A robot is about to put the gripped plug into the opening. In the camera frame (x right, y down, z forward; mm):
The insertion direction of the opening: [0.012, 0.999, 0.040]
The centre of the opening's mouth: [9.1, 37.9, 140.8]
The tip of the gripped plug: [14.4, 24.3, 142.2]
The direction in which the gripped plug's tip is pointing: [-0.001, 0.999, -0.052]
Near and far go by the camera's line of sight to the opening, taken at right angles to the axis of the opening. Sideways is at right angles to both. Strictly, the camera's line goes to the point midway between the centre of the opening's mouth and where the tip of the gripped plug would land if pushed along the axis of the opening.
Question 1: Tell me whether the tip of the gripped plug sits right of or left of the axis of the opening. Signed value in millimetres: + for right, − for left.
5
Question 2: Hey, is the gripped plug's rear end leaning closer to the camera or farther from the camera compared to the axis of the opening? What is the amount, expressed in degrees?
5° farther
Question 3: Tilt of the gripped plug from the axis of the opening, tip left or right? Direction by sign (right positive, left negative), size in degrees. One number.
0
